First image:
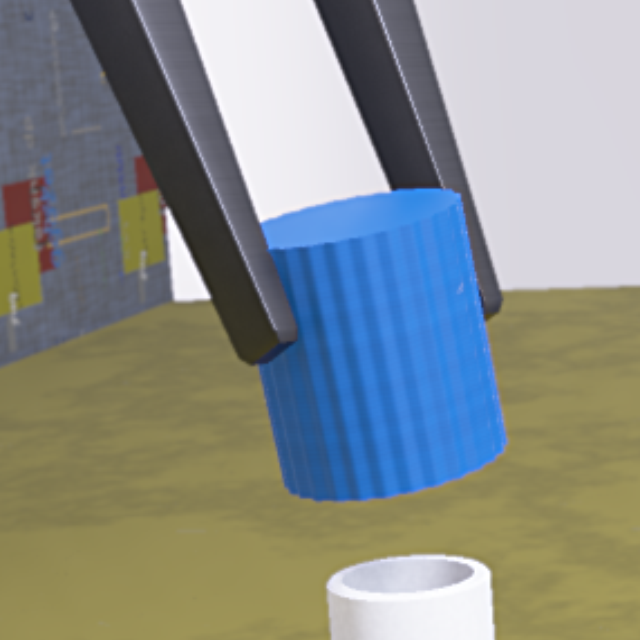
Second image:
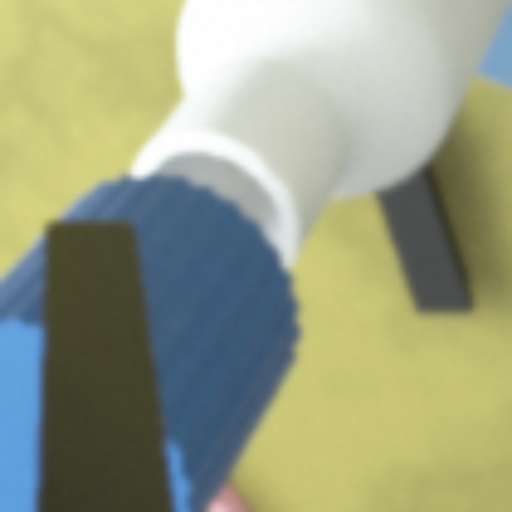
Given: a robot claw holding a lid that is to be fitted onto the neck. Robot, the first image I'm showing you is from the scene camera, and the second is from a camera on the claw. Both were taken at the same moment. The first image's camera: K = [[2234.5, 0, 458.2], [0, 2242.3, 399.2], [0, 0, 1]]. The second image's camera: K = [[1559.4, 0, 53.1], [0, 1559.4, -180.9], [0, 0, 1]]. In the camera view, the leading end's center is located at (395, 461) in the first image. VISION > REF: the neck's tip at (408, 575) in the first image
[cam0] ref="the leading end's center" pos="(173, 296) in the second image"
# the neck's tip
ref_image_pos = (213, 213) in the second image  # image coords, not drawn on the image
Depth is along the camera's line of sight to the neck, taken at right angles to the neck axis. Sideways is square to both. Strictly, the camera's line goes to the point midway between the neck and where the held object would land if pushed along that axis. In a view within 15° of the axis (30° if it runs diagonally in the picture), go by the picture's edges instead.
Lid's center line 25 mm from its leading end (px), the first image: (351, 244)
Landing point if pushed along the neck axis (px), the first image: (403, 573)
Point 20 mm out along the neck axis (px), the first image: (395, 399)

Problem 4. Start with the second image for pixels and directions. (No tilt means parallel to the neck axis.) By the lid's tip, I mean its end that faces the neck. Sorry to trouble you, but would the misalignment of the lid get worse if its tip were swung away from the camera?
Yes

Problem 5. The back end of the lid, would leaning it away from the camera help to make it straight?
Yes
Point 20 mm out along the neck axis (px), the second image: (129, 336)
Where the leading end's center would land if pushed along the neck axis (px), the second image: (224, 220)
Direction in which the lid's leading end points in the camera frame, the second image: [0.44, -0.22, 0.87]

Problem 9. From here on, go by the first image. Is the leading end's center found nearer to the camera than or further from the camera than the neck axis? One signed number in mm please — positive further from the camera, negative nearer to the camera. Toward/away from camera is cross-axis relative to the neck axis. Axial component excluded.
1.2

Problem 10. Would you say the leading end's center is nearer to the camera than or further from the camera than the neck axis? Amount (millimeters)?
Further, 1.2 mm

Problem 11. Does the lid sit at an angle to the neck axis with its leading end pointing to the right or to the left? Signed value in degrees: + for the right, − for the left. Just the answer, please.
7

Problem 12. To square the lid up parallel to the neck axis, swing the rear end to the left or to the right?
Right
